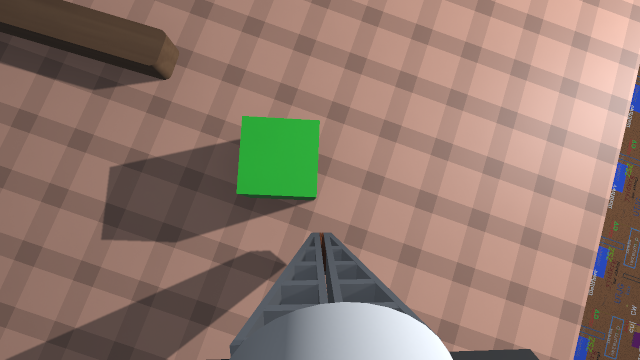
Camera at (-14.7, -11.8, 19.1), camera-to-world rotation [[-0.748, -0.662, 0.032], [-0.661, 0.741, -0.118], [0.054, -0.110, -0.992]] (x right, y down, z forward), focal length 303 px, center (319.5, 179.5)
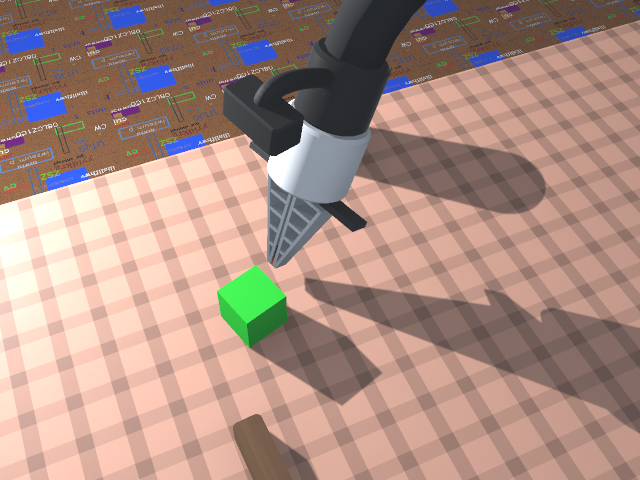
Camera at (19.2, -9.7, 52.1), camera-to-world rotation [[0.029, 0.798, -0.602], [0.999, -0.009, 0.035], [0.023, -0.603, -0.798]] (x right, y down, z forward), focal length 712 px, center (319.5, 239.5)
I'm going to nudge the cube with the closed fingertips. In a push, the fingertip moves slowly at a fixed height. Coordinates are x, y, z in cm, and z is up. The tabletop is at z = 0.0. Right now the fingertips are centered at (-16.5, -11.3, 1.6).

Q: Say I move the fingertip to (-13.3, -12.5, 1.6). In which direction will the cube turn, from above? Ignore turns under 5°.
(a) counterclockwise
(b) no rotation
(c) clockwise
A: b

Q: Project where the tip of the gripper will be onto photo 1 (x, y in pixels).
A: (292, 188)
